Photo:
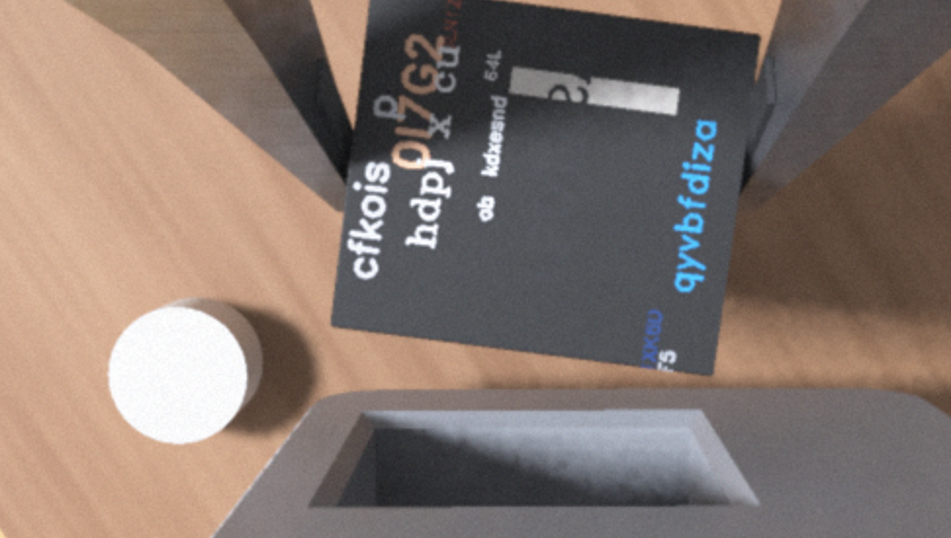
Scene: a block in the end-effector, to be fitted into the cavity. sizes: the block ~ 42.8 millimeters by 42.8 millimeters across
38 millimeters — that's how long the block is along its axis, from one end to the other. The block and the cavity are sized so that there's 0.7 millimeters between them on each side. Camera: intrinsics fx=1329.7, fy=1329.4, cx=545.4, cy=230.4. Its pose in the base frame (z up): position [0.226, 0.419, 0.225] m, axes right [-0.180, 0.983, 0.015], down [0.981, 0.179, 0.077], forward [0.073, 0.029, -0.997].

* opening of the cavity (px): [533, 451]
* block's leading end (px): [524, 325]
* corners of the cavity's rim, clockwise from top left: [374, 414], [689, 413], [739, 500], [328, 502]
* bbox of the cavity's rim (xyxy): [328, 413, 739, 502]
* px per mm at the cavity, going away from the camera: 2.0
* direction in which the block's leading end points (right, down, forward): [-0.13, 0.99, 0.07]
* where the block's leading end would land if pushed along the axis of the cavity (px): [524, 442]
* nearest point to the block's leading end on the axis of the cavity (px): [533, 331]
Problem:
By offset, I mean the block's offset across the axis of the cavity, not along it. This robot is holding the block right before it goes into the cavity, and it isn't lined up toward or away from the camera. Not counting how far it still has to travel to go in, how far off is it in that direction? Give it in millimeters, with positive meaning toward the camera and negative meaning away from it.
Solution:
-5.0 mm
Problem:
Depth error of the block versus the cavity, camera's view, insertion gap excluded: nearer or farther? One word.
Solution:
farther
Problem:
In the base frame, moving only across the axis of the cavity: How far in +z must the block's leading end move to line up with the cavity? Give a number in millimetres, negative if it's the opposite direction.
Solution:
5.0
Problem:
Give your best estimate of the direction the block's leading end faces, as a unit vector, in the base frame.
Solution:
[1.00, 0.05, 0.01]
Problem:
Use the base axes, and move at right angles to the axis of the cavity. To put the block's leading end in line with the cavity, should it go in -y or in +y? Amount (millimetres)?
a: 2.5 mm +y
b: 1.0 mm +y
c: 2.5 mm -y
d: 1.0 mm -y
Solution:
b
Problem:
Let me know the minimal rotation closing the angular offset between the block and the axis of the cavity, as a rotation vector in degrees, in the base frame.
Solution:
[0, 0, 7]
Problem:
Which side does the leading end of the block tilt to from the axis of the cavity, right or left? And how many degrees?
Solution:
7 degrees left
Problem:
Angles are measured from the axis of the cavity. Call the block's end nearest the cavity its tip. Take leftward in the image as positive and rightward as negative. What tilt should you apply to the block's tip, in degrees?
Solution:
-7°
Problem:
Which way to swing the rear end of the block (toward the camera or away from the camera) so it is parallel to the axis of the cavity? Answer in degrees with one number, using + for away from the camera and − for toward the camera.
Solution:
0
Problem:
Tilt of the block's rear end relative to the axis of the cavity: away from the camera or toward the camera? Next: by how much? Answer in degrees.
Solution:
0 degrees
